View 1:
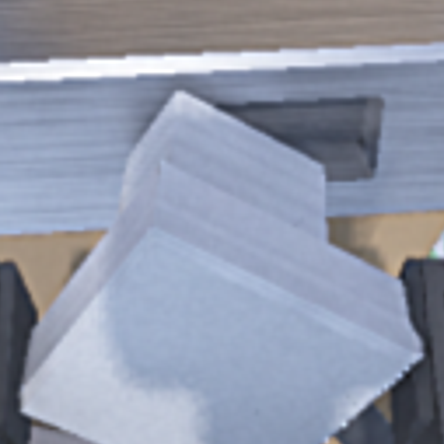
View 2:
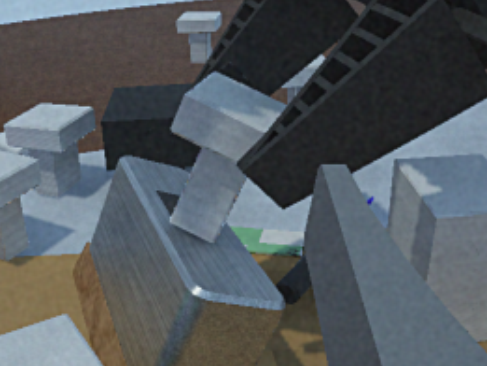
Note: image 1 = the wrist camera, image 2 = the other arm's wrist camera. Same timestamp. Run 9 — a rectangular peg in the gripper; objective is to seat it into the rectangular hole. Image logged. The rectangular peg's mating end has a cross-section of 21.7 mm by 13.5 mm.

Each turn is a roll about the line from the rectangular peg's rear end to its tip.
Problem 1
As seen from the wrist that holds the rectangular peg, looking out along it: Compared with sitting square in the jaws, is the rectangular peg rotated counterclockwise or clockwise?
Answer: Clockwise
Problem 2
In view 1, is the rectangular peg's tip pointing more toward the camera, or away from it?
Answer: Away
